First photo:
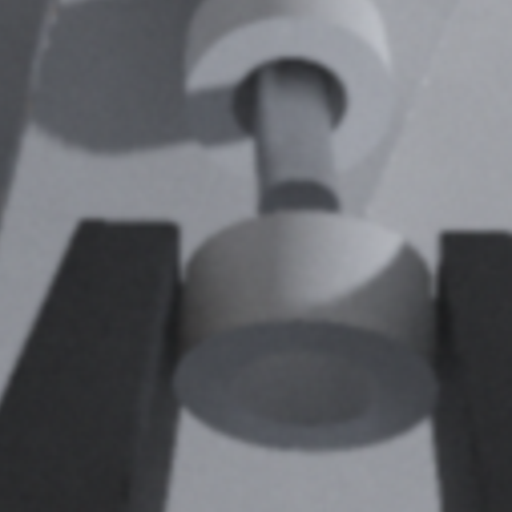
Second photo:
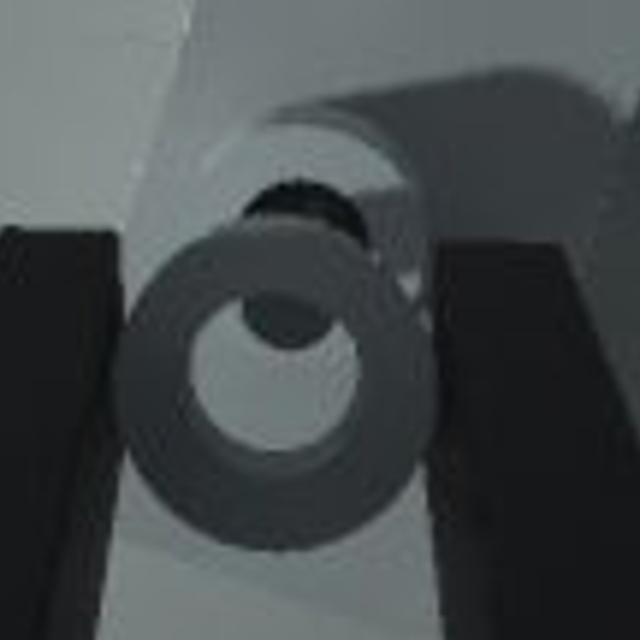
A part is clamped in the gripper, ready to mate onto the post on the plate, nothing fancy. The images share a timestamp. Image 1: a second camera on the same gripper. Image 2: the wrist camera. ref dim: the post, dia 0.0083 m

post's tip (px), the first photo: (298, 210)
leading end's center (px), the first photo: (307, 282)
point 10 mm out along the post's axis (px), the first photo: (304, 283)
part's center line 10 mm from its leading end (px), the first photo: (305, 381)
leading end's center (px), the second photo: (274, 365)
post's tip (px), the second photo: (288, 302)
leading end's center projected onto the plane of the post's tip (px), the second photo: (285, 319)
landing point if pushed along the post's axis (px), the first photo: (300, 199)
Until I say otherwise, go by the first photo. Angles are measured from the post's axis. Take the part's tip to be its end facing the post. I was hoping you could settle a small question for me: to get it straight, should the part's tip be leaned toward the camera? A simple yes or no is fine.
No
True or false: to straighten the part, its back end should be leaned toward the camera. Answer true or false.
true
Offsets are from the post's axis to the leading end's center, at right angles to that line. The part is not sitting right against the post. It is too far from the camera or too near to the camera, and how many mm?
Too near to the camera, by 1 mm.
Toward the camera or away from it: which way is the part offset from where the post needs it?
Toward
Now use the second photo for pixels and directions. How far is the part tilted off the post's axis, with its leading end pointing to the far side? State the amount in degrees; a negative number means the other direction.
13
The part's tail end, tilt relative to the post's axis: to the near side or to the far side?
near side
